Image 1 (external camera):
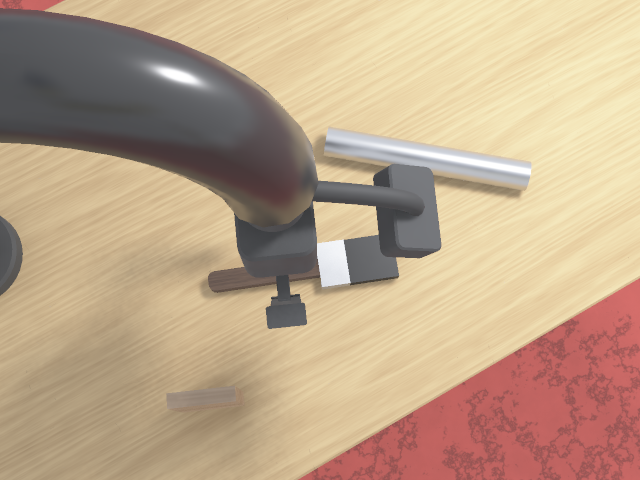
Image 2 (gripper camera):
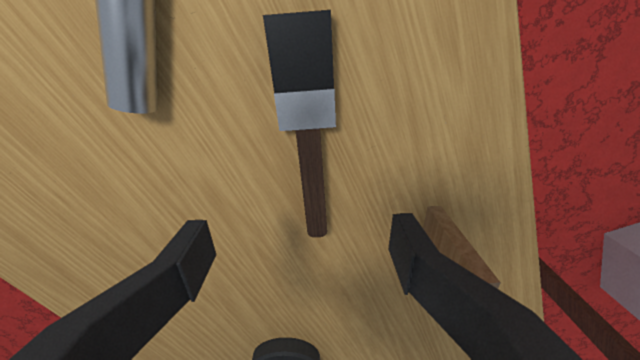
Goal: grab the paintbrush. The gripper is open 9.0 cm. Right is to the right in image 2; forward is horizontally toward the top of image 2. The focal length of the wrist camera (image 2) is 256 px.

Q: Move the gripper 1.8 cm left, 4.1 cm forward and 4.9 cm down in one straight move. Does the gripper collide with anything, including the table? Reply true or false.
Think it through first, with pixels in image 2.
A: Path of the gripper's tip: (301, 234) to (272, 127)
Height above the table: 9.2 cm to 4.3 cm
Nothing is in the way.
Answer: false

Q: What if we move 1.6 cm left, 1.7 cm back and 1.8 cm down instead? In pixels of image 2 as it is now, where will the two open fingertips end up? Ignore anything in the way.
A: (202, 240) and (352, 236)

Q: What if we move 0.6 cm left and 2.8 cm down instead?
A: (219, 207) and (369, 202)

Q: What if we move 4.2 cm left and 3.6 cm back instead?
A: (150, 288) and (308, 283)

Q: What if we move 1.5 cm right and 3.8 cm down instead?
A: (256, 197) and (397, 193)
